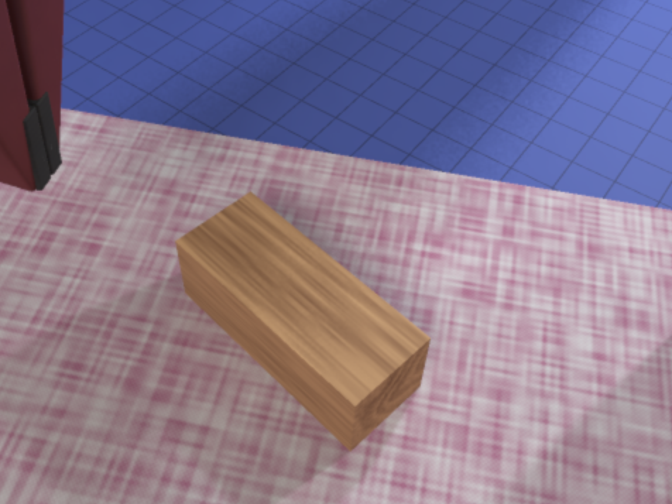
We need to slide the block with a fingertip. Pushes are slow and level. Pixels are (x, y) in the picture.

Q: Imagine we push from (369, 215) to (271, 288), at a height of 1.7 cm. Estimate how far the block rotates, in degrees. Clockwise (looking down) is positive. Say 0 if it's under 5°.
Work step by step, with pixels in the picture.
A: In the picture, it goes mostly left.
The center of mass is at (297, 313).
The push's line passes above the center of mass.
Pushing left, above the center of mass, turns it counterclockwise.
Answer: -31
